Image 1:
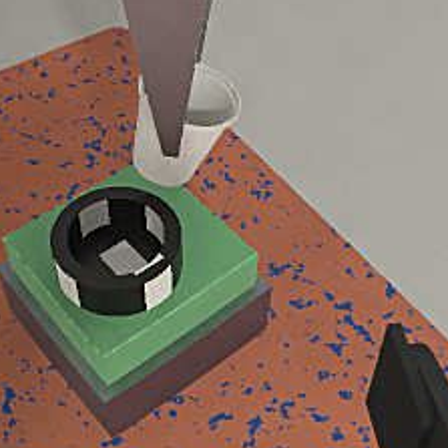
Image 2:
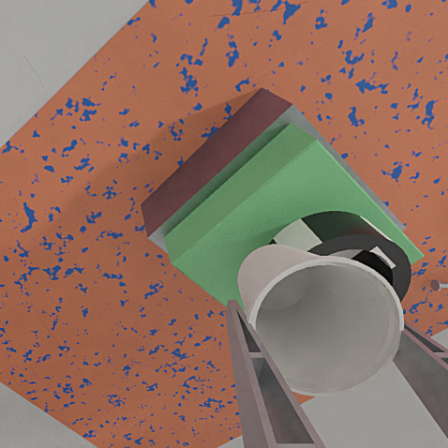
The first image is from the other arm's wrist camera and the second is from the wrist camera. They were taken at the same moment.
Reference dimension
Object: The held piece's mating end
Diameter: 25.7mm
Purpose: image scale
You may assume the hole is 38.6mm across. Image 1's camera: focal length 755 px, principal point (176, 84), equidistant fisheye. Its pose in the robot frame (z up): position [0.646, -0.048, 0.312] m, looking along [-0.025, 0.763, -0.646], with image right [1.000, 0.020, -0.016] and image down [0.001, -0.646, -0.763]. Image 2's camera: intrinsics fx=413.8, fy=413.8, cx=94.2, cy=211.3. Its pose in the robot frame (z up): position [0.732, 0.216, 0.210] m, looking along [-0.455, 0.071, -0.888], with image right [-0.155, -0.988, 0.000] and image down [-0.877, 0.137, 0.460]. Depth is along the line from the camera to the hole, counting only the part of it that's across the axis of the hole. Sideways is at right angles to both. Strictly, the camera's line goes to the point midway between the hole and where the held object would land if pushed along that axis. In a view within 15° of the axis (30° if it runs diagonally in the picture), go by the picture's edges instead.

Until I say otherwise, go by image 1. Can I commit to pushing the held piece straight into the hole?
No. Swing the held piece's back end 17° to the left, pivoting on its tip. Move the held piece 21.2 mm to the left and 28.4 mm nearer to the camera. Then push it straight in.

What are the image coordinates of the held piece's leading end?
(163, 163)

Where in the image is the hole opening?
(115, 235)

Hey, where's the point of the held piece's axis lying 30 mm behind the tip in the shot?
(183, 109)

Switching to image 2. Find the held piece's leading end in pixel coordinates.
(274, 278)

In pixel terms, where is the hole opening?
(341, 290)

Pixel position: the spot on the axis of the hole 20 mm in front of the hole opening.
(371, 326)

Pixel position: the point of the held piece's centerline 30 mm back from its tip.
(309, 314)

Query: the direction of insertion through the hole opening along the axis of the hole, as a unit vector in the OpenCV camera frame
[0.00, -0.46, 0.89]

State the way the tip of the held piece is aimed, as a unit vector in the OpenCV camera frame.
[0.08, -0.19, 0.98]

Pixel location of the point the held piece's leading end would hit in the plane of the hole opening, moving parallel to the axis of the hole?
(264, 263)

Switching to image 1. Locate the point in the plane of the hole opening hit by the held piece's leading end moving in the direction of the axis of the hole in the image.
(163, 178)

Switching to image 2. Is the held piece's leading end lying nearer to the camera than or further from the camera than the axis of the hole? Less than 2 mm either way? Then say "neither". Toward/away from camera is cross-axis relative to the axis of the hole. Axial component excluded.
nearer

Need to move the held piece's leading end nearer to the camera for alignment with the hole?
no
